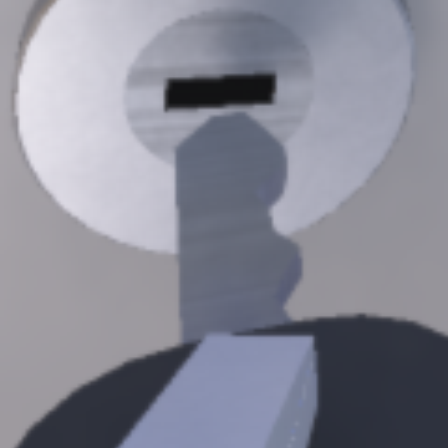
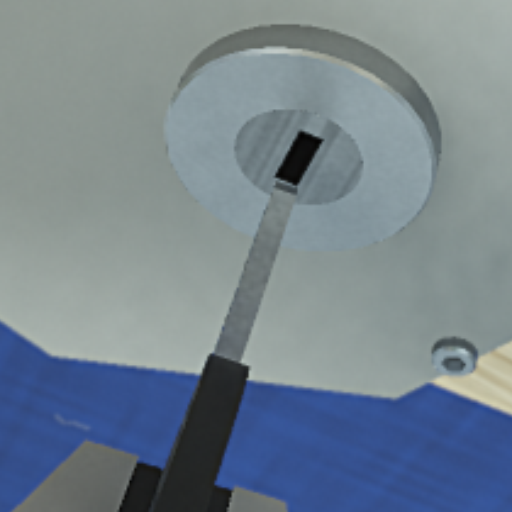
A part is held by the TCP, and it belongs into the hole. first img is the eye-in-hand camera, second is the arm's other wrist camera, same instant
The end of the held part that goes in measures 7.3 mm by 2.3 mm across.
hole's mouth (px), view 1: (220, 91)
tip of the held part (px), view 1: (229, 127)
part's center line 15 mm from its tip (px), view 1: (241, 267)
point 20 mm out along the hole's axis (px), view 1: (223, 272)
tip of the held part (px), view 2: (284, 191)
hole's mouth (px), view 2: (298, 158)
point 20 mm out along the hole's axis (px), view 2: (244, 322)
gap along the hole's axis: 4.2 mm
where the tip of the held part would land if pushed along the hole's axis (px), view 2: (294, 160)
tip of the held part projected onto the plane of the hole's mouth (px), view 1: (228, 94)

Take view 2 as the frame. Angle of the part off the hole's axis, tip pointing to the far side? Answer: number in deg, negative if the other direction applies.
-2

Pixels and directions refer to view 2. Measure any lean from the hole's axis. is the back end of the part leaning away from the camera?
yes

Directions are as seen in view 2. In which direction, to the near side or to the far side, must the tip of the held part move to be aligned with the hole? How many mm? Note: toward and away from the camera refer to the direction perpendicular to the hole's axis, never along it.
0.5 mm to the near side

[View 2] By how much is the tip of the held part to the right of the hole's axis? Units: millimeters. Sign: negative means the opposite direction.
-0.3

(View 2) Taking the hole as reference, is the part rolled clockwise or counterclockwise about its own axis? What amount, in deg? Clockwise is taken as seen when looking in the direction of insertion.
5° counterclockwise

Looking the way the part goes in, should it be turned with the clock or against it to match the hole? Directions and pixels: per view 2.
With it

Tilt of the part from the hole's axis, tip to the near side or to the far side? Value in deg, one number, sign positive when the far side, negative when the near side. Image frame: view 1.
0
